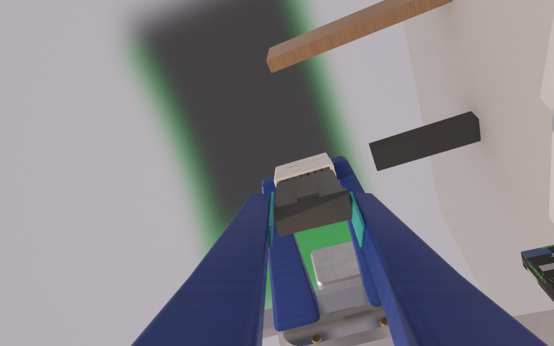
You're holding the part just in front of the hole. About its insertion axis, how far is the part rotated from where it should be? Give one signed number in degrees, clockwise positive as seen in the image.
+2°
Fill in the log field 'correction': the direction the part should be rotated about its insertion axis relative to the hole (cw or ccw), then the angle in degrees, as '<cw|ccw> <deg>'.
ccw 2
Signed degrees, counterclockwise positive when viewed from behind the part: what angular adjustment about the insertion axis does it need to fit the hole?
+2
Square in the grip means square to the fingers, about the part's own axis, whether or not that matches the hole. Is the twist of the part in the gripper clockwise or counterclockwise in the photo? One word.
counterclockwise
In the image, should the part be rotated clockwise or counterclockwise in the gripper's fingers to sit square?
clockwise
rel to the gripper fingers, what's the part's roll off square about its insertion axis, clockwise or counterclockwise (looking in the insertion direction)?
counterclockwise
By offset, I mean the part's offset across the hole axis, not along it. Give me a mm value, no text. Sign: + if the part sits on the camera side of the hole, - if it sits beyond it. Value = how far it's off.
1
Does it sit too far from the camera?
No.
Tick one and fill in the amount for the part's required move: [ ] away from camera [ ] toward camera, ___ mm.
Away from camera, 1 mm
